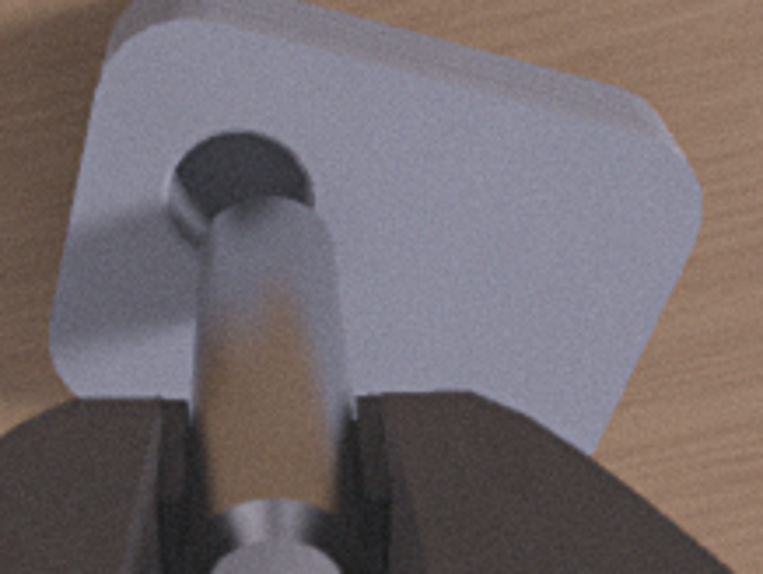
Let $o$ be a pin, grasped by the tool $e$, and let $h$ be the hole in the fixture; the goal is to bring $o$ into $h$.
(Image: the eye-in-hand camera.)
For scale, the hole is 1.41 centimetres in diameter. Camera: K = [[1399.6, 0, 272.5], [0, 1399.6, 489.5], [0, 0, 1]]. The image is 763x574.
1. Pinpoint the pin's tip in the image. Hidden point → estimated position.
(267, 250)
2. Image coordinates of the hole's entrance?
(238, 201)
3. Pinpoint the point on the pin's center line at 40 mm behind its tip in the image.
(273, 493)
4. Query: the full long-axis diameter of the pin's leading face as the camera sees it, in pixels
96 px
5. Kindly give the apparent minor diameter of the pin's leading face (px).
86 px
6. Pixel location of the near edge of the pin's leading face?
(268, 206)
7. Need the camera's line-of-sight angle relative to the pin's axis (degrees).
27.7°
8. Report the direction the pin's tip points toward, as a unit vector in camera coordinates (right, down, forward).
[-0.01, -0.61, 0.79]
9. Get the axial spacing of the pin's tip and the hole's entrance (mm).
2.3 mm
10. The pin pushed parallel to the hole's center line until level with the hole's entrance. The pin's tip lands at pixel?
(267, 240)
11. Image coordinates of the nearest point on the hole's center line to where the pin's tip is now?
(237, 211)
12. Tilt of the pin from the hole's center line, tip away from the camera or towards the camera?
towards
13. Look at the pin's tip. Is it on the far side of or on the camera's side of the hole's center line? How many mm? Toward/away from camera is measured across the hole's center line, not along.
far side, 4.2 mm
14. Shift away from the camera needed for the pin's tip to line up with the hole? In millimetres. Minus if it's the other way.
-4.2
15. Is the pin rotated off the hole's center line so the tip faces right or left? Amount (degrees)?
left, 0.2°
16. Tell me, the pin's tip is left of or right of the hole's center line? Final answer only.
right
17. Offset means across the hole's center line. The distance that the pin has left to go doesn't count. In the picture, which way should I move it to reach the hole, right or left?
left
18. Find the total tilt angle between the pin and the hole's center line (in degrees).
1.7°
